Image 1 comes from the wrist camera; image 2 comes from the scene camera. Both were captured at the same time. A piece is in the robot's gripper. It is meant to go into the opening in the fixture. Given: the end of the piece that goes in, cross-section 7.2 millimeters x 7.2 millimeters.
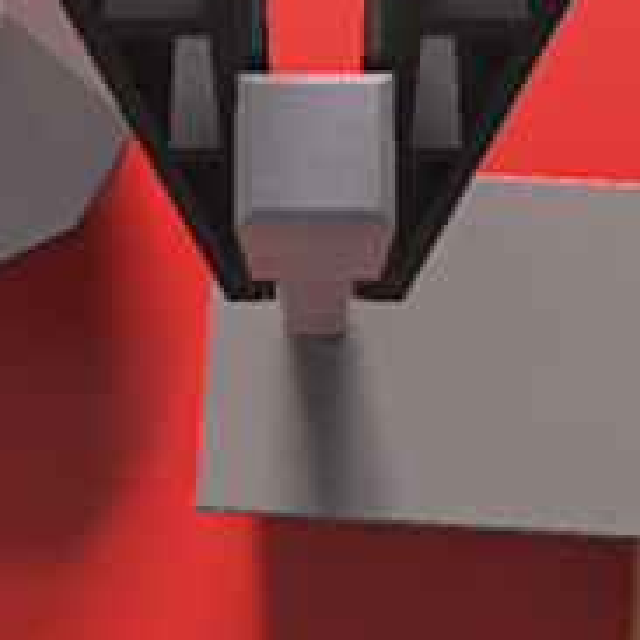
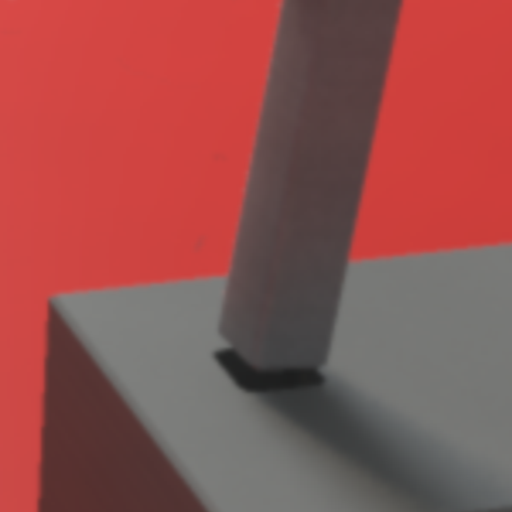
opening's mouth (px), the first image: (316, 305)
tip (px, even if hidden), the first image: (315, 304)
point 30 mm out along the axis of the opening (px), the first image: (278, 265)
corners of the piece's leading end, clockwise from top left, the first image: (288, 278), (342, 277), (342, 331), (288, 331)
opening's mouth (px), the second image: (268, 367)
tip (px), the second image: (270, 351)
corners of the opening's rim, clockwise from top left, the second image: (207, 350), (292, 340), (330, 383), (244, 394)
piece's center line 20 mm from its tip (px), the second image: (317, 122)
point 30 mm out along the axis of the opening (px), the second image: (294, 22)
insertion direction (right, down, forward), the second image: [-0.02, 0.95, 0.32]
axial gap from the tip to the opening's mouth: 1 mm
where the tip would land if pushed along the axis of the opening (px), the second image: (269, 367)
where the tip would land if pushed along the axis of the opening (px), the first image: (317, 306)

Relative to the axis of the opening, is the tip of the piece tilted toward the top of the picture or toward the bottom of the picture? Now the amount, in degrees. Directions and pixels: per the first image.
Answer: 0 deg

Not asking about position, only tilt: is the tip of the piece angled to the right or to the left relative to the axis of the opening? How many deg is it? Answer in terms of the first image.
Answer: 7 deg left

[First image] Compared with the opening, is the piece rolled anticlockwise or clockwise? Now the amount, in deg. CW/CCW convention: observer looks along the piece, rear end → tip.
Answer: 4 deg anticlockwise

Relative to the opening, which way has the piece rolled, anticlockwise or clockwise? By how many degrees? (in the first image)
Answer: 4 deg anticlockwise
